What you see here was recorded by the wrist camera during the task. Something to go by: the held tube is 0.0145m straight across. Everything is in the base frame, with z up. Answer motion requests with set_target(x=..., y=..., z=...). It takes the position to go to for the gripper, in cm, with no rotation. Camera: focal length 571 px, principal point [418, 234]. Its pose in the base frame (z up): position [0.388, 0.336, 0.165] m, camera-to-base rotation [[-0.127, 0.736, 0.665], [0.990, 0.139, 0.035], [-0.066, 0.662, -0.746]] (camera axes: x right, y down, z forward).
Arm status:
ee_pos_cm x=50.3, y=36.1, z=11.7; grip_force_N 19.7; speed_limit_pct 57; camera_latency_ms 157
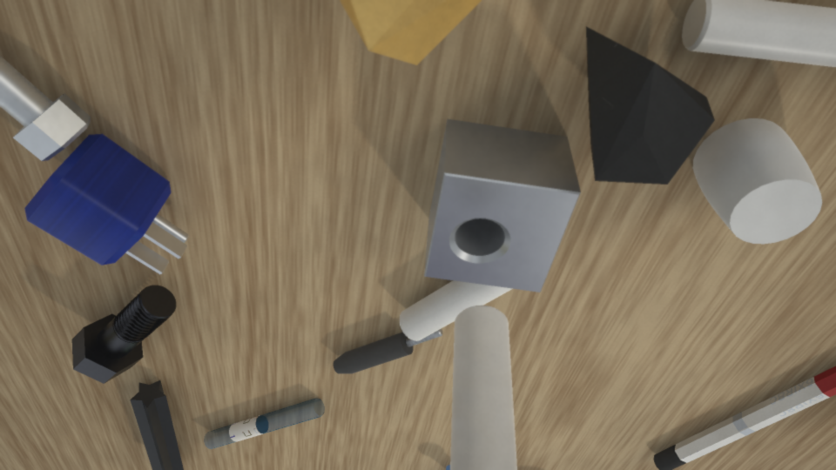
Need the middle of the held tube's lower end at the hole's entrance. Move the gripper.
set_target(x=50.3, y=36.1, z=8.5)
